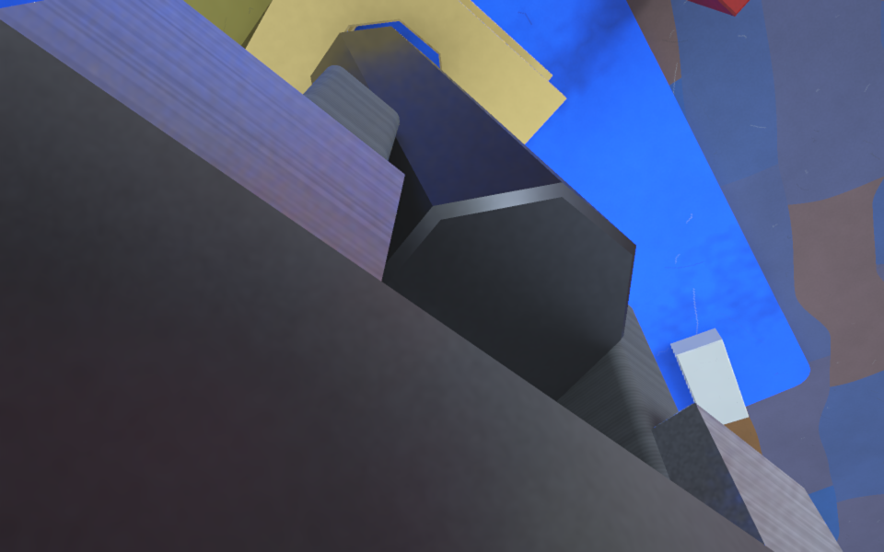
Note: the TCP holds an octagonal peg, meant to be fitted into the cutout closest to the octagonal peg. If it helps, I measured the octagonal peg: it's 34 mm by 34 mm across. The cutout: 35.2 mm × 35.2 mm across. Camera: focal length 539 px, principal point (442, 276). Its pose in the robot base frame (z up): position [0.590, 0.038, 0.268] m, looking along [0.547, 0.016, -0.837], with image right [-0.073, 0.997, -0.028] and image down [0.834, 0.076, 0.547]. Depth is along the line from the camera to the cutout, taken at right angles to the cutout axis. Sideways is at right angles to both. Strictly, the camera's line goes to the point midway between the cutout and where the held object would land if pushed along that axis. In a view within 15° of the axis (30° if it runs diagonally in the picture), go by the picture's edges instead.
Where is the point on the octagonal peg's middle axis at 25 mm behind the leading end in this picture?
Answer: (388, 116)
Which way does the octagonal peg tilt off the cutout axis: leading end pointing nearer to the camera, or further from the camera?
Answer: Further
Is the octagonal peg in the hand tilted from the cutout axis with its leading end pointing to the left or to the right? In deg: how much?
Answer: 13° left
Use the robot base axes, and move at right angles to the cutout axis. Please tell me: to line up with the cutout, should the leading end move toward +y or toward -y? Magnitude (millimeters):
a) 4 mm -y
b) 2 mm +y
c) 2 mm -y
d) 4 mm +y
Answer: b
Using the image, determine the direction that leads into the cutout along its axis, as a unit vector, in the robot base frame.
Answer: [0.00, 0.00, -1.00]
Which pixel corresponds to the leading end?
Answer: (374, 92)
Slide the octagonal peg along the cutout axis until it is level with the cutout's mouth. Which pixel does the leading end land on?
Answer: (379, 82)
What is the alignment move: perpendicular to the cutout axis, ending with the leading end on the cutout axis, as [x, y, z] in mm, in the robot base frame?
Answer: [1.0, 1.6, 0.0]
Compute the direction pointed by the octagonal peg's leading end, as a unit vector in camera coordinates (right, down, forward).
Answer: [-0.24, -0.53, 0.81]
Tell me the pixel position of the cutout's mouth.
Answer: (384, 86)
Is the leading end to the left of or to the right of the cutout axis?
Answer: Left
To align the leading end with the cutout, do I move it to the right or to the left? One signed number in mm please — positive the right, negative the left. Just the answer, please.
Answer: 2
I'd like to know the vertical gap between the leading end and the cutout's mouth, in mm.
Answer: 12
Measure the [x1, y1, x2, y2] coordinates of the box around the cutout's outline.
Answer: [325, 22, 443, 142]
